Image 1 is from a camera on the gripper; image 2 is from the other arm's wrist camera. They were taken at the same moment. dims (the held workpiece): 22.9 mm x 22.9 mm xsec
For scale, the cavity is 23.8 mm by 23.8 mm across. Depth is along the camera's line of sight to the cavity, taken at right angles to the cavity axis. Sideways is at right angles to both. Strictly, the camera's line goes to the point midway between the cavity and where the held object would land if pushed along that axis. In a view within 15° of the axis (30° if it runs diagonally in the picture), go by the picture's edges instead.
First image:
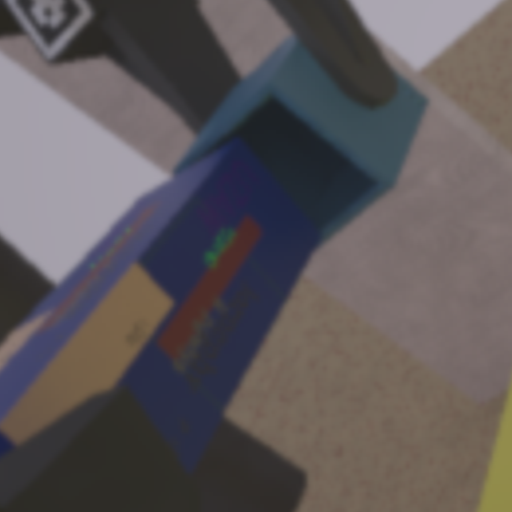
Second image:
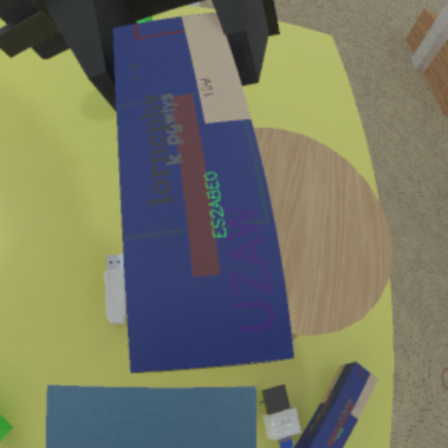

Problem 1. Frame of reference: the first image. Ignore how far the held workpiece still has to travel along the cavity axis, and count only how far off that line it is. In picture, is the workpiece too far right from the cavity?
No

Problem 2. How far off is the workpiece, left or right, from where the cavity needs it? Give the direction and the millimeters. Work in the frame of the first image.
4.2 mm left

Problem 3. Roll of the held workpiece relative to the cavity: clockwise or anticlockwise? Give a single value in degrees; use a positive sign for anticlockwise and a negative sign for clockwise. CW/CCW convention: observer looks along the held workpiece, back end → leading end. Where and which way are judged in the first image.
-10

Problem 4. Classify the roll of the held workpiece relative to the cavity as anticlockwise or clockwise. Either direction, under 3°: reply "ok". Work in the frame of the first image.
clockwise

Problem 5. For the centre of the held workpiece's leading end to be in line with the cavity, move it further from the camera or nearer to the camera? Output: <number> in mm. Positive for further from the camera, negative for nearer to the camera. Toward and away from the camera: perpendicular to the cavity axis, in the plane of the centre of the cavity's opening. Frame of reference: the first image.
-9.5

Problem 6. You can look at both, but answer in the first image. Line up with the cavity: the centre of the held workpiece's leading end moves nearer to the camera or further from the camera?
nearer

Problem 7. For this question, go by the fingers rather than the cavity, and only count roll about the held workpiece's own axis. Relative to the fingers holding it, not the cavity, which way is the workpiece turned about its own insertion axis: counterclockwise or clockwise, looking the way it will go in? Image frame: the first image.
Counterclockwise

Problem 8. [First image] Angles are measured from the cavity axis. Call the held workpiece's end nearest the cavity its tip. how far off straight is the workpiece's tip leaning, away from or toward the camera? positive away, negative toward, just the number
+5°

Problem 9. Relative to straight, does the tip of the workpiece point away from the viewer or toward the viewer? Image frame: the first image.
away

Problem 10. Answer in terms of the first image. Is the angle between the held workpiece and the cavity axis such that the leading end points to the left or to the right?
right

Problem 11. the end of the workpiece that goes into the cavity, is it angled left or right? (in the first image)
right

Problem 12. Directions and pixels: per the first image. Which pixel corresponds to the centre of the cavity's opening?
(282, 179)

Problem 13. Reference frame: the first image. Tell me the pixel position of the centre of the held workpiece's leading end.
(232, 216)

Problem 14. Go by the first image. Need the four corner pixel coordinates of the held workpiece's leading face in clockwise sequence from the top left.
(139, 196), (239, 136), (323, 236), (225, 290)

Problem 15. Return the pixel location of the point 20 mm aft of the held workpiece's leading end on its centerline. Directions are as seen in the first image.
(185, 279)

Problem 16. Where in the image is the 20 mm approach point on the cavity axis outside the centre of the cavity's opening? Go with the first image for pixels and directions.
(242, 249)

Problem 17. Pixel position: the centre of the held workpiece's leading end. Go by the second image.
(213, 367)

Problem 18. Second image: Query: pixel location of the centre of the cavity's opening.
(151, 390)

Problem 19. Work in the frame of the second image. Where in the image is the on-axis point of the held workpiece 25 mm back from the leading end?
(198, 226)

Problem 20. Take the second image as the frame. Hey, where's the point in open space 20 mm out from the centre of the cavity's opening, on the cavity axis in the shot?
(152, 277)

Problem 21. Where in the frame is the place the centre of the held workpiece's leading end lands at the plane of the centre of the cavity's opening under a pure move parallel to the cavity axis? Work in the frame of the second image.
(213, 389)

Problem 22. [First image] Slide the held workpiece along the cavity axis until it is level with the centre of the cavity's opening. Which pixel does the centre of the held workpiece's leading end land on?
(239, 204)

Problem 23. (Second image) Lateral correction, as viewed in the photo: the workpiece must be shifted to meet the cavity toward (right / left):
Left

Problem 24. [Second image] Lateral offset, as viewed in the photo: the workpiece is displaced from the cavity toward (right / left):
Right
